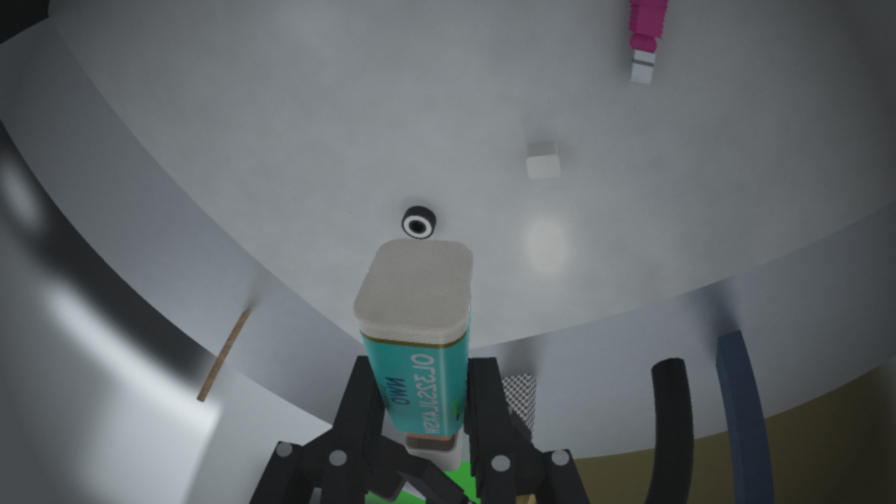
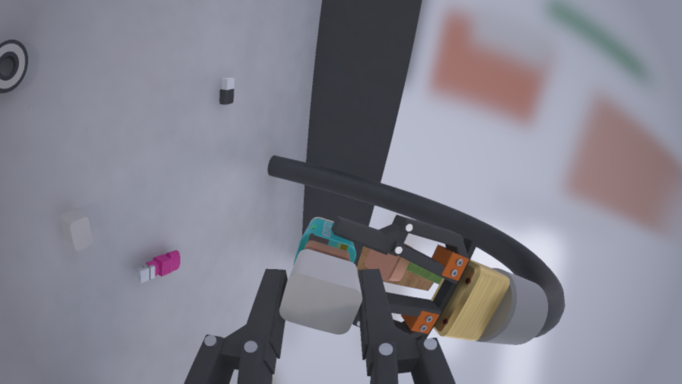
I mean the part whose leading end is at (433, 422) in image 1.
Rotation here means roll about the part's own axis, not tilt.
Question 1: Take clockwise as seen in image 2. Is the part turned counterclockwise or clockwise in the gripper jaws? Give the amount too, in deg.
clockwise, 18°
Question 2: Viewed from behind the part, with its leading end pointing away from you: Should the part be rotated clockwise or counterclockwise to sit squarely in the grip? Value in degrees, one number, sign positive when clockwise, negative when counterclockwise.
-18
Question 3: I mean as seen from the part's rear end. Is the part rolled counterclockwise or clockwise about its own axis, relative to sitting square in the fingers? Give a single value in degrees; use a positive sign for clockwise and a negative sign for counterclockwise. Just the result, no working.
18
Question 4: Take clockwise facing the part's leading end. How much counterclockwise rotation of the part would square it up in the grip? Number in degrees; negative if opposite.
-18
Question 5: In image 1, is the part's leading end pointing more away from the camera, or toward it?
toward
